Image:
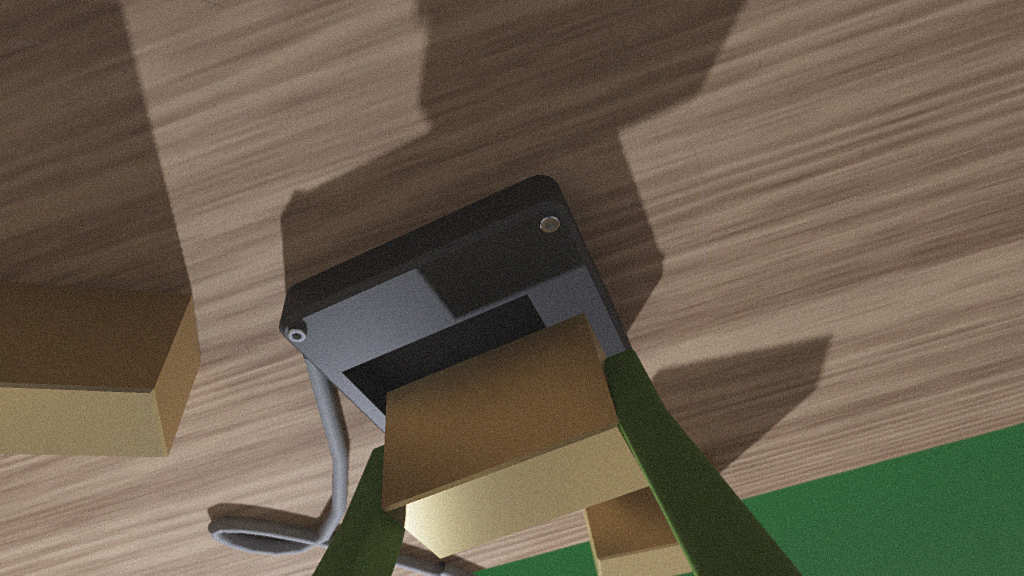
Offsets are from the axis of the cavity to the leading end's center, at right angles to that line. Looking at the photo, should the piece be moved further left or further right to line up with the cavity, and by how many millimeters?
Further left, 13.4 mm
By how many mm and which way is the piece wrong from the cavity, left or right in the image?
13.4 mm right
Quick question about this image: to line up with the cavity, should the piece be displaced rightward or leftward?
It should be displaced leftward.
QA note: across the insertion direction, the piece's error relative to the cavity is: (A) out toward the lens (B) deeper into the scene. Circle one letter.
A
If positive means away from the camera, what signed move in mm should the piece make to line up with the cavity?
+8.2 mm
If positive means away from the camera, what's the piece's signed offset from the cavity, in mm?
-8.2 mm
